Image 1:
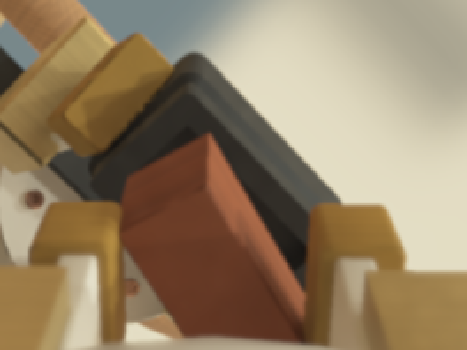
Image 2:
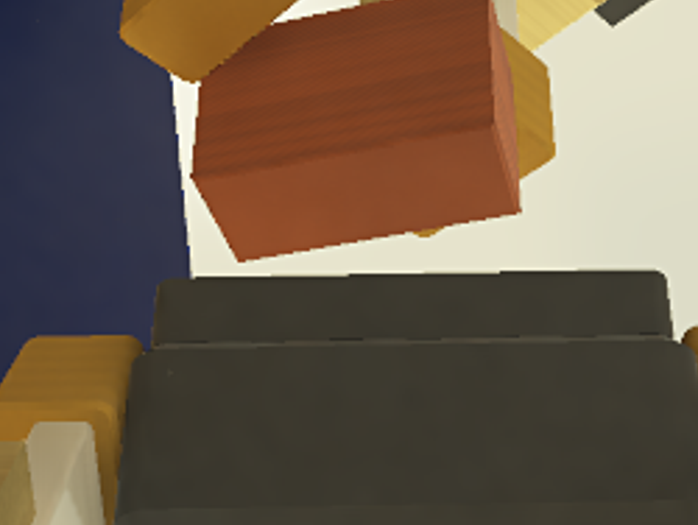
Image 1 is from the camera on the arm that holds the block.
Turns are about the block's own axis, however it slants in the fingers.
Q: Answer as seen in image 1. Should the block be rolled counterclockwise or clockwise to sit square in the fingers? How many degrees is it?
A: clockwise, 30°

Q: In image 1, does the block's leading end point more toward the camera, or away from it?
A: away

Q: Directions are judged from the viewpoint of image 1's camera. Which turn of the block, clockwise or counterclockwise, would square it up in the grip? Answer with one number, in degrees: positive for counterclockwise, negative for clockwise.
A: -30

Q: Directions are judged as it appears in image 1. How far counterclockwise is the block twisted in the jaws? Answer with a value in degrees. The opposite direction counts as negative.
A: 30

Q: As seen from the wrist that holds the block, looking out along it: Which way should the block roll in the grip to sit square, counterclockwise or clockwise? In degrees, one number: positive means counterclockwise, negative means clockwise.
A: -30
